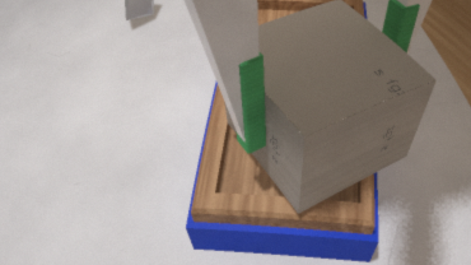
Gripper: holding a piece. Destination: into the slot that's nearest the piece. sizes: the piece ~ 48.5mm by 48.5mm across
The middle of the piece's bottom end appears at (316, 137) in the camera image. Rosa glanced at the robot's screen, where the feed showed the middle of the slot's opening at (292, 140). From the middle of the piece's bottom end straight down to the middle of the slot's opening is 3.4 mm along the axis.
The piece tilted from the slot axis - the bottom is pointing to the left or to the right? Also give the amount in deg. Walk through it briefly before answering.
Bottom at (316, 137)
30 mm back along its center line: (322, 79)
If it were straight, that would be at (322, 79)
The difference has a component of 0.0 px to the right
At about 3.14 px/mm, that's 0.0 / 3.14 = 0.0 mm
Its rear end leans asin(0.0 / 30) = 0° that way
Answer: 0 deg
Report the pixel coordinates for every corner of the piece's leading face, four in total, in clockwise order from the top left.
(227, 122), (330, 77), (406, 156), (298, 213)
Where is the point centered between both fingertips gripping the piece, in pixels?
(322, 110)
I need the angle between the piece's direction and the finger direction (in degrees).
0
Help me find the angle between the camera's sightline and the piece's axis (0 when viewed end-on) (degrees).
40
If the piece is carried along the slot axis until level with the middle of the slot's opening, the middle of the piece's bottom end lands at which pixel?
(315, 142)
